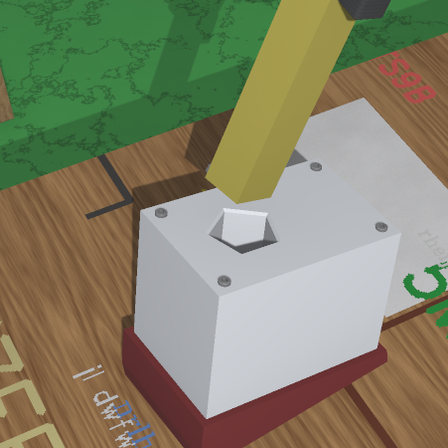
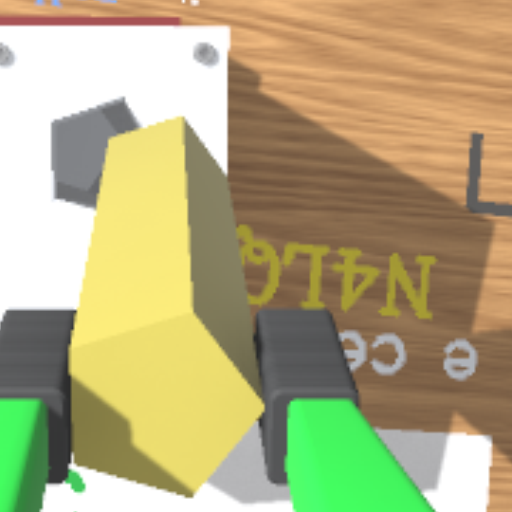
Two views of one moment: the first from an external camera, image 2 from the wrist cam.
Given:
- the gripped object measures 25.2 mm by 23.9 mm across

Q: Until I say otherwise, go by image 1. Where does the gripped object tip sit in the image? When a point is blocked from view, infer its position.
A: (238, 180)
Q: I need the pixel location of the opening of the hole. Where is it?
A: (244, 229)
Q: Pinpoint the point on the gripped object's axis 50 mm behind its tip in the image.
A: (285, 76)
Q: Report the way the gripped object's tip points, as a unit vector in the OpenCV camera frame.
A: [-0.41, 0.68, 0.60]
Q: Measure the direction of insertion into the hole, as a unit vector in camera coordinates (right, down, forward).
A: [-0.17, 0.78, 0.60]
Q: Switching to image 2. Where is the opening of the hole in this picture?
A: (106, 161)
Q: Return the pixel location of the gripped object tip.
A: (162, 175)
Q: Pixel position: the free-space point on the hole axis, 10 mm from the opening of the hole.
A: (114, 165)
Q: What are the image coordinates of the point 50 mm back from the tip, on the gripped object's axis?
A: (161, 250)
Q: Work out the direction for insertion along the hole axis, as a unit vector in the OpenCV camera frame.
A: [-0.21, -0.21, 0.96]
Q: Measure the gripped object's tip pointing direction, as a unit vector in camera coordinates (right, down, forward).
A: [0.00, -0.36, 0.93]
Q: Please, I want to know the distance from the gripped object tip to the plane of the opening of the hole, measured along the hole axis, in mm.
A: 16 mm
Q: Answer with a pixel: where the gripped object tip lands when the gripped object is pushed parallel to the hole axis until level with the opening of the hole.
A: (147, 168)
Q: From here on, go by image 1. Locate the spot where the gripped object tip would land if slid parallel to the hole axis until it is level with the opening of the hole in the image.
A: (235, 215)
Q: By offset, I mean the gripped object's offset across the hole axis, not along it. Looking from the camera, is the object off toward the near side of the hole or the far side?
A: Far side
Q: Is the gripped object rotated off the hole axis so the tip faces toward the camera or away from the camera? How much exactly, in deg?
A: Away, 4°
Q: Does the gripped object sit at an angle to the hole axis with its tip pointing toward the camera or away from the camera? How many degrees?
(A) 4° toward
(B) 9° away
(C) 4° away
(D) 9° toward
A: C
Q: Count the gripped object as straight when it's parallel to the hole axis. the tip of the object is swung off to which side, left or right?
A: left
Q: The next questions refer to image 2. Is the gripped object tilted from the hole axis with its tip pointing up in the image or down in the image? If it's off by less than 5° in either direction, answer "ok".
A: Up
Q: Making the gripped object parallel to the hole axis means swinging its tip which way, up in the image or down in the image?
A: Down
